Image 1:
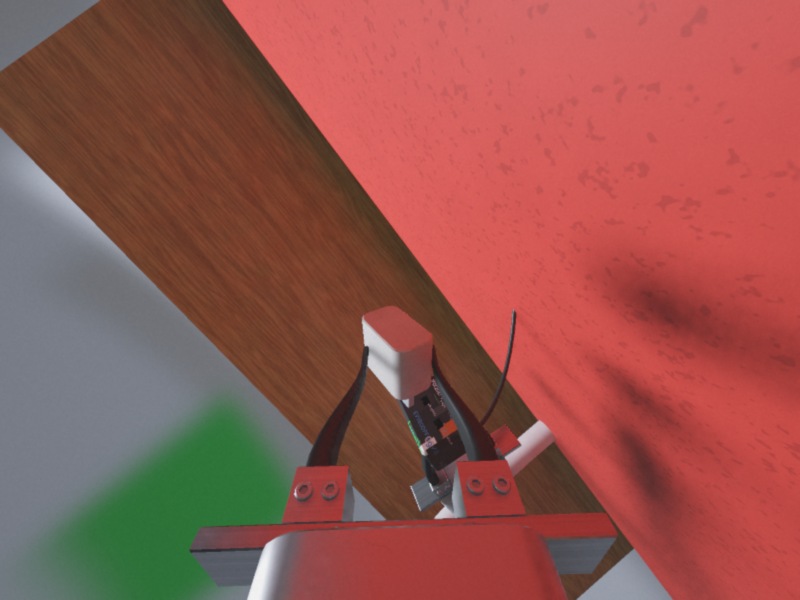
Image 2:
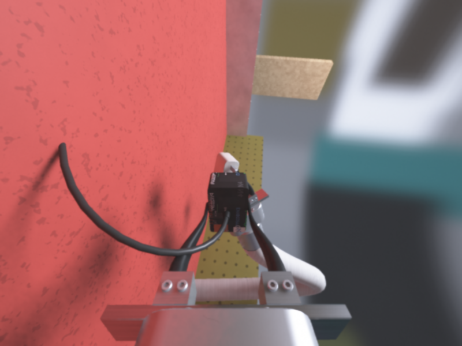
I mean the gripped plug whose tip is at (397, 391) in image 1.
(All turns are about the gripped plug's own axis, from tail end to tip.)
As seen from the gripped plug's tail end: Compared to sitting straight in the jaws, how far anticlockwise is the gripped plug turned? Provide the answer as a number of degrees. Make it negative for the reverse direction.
32
